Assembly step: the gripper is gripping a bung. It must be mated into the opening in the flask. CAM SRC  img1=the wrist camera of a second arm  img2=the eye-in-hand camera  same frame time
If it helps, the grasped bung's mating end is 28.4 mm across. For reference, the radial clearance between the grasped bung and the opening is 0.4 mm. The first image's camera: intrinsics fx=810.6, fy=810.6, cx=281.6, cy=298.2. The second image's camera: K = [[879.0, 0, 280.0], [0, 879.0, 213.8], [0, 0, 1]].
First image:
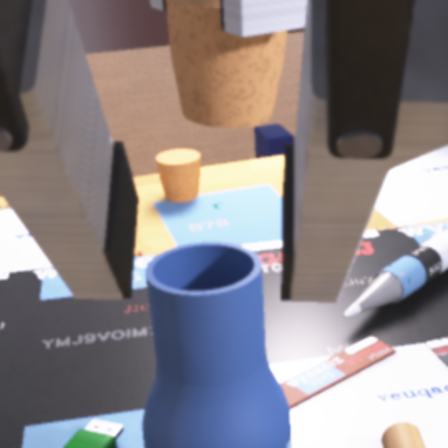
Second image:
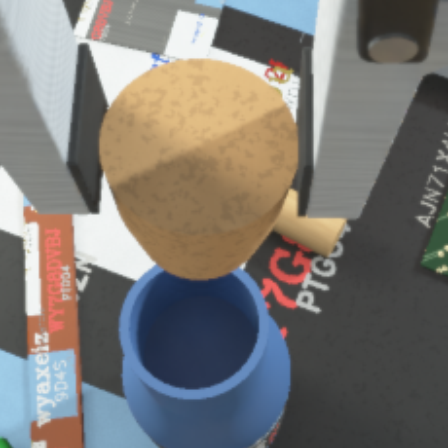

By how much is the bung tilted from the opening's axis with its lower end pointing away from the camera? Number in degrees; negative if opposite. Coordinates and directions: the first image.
+2
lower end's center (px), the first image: (227, 113)
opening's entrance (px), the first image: (203, 266)
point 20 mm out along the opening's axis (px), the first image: (198, 201)
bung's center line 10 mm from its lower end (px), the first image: (227, 75)
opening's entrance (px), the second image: (194, 324)
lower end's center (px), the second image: (200, 219)
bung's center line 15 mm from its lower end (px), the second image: (200, 183)
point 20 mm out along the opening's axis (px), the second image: (188, 300)
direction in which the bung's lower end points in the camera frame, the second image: [-0.08, 0.40, 0.91]
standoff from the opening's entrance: 43.8 mm
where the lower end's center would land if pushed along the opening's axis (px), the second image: (211, 286)
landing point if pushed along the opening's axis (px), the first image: (236, 263)
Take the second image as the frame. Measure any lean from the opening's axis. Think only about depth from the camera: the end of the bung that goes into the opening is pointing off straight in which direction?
Toward the camera
